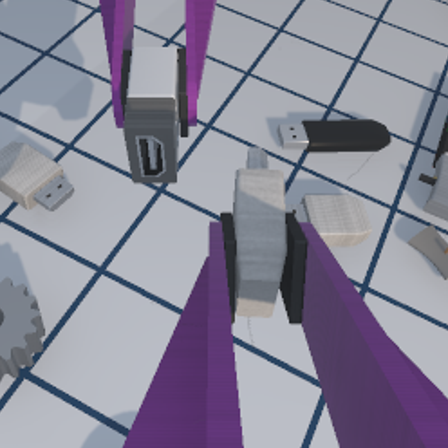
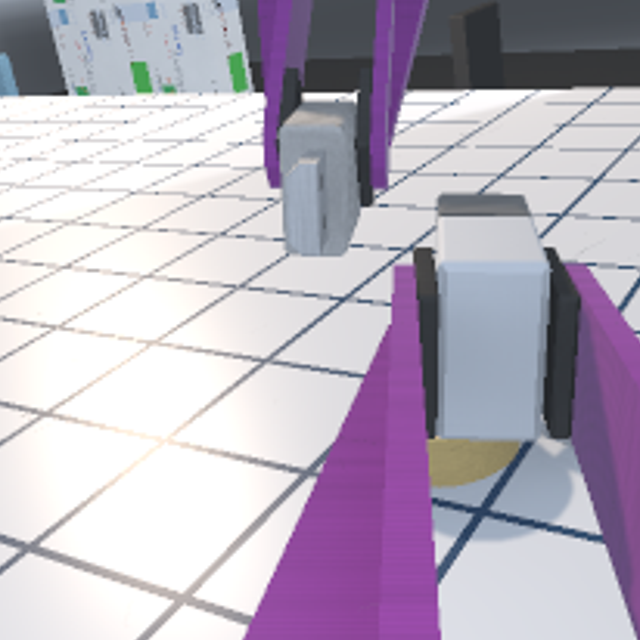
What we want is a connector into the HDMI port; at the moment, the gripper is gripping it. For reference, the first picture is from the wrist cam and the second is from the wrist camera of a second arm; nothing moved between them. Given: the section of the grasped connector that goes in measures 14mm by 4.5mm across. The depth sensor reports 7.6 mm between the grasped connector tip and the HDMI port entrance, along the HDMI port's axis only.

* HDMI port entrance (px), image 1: [151, 157]
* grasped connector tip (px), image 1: [255, 167]
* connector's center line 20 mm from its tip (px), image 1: [256, 238]
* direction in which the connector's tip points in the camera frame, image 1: [0.05, -0.83, 0.56]
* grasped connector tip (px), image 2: [302, 211]
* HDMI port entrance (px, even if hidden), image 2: [479, 268]
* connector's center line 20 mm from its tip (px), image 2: [323, 174]
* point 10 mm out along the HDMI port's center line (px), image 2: [476, 246]
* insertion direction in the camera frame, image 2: [-0.04, 0.33, -0.94]
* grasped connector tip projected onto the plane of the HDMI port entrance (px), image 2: [295, 226]
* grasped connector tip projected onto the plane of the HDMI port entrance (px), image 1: [254, 142]
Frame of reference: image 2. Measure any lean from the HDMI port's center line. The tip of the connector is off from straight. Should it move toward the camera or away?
toward
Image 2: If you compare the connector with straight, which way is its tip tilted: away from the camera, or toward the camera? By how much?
Away from the camera, 3 degrees
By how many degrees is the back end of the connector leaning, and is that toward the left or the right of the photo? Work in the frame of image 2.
2°, toward the right.
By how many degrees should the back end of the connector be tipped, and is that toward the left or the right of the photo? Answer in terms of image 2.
2°, toward the left.
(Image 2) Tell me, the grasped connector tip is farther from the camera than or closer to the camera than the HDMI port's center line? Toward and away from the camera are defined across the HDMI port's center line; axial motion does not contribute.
closer
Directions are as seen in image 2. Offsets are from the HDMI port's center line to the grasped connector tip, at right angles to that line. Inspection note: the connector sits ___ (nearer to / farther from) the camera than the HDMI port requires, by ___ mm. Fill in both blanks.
Nearer to, 2 mm
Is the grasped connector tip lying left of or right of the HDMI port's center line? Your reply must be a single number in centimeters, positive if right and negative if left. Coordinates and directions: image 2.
-2.6
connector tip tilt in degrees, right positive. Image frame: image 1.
3
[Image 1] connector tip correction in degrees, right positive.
-3
